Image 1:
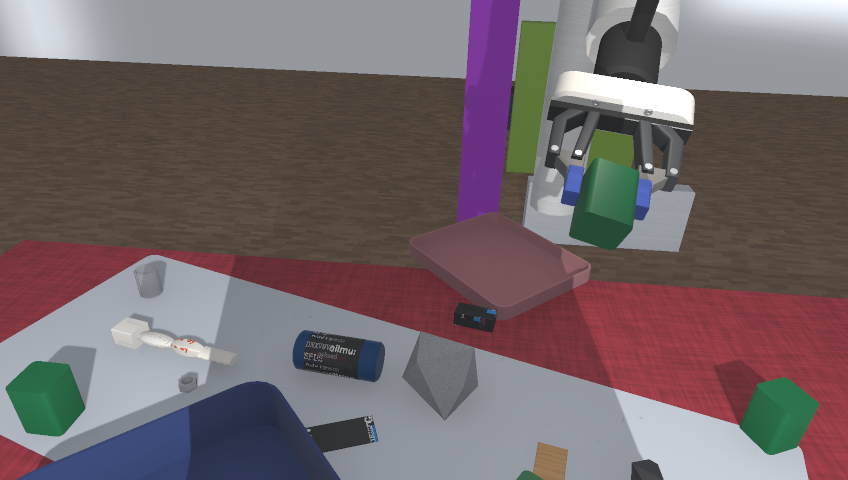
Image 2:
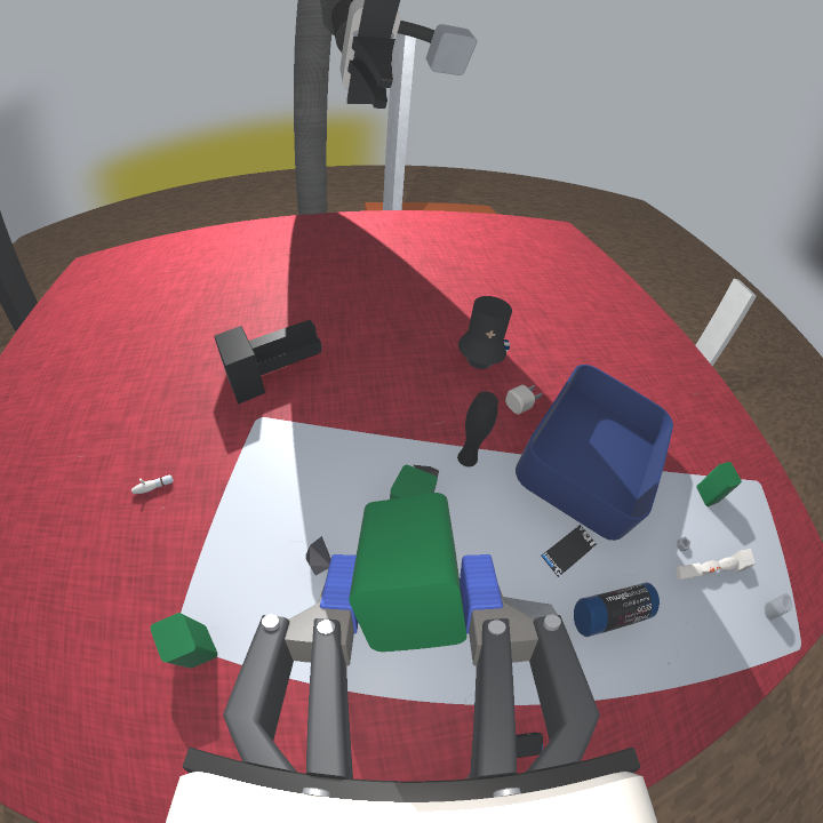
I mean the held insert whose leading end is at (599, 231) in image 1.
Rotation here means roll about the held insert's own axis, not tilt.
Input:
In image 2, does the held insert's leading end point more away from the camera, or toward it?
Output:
away
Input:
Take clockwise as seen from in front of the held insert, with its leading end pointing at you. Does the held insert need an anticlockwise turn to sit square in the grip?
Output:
yes
